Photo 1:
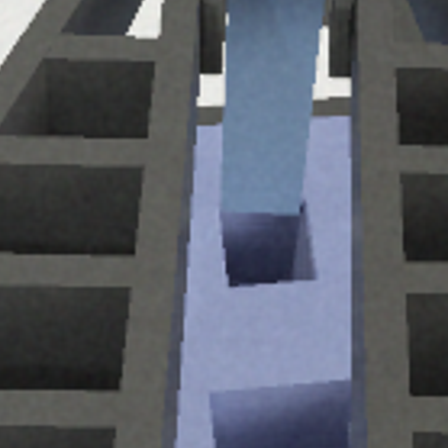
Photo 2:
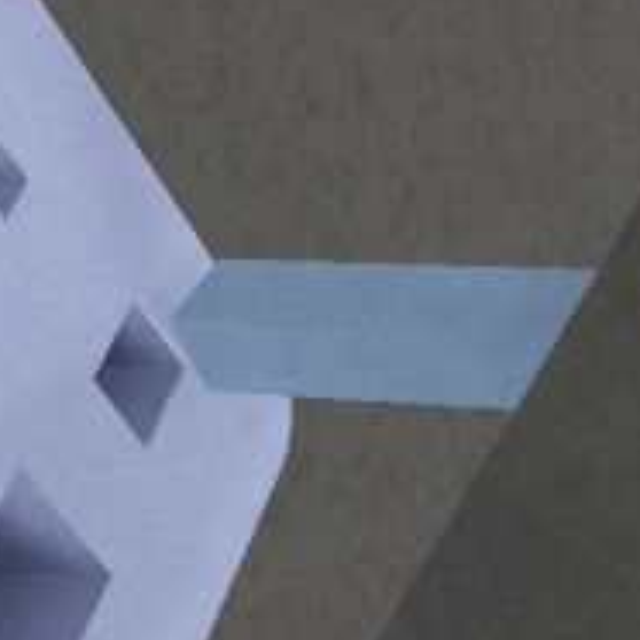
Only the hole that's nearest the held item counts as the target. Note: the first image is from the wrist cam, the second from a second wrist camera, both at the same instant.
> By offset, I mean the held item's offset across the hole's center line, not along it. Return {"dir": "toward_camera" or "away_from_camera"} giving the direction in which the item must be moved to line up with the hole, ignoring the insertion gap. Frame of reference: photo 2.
{"dir": "toward_camera"}
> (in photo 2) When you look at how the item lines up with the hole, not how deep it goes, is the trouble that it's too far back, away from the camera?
Yes
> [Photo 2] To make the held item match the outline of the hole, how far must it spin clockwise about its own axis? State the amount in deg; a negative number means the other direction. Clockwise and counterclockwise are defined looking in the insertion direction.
-8.8
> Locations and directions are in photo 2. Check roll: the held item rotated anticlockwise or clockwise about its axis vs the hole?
Clockwise
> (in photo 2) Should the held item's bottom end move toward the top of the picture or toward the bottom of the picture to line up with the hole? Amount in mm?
Down, 3.5 mm
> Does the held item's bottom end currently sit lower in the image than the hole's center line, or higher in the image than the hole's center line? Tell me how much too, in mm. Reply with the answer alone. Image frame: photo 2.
Higher, 3.5 mm
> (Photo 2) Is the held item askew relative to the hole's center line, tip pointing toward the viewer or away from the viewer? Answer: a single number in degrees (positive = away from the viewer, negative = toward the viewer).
6.8
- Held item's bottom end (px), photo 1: (261,177)
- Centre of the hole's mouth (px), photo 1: (266,242)
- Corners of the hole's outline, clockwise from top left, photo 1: (218,208), (303,201), (315,278), (227,285)
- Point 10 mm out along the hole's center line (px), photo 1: (274,188)
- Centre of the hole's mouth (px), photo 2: (141,371)
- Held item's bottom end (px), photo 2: (209,324)
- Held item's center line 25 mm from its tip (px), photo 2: (482,336)
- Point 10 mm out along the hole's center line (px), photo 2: (255,369)
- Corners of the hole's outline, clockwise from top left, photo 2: (137,298), (185,365), (146,445), (95,379)
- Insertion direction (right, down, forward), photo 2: [-0.95, 0.03, 0.31]
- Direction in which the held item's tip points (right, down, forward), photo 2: [-0.90, -0.03, 0.42]
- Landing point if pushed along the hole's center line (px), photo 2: (162,325)
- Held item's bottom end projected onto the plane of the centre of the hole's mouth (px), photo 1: (258,200)
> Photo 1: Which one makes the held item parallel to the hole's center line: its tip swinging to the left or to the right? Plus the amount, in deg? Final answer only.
Left, 1.3°
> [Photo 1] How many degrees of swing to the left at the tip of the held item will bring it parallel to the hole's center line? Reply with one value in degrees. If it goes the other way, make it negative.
1.3
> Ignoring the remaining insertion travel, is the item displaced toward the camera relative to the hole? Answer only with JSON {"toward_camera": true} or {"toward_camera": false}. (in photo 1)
{"toward_camera": false}
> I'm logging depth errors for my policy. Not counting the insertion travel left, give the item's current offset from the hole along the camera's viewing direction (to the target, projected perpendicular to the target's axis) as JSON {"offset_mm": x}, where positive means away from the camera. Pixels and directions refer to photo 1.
{"offset_mm": 4.2}
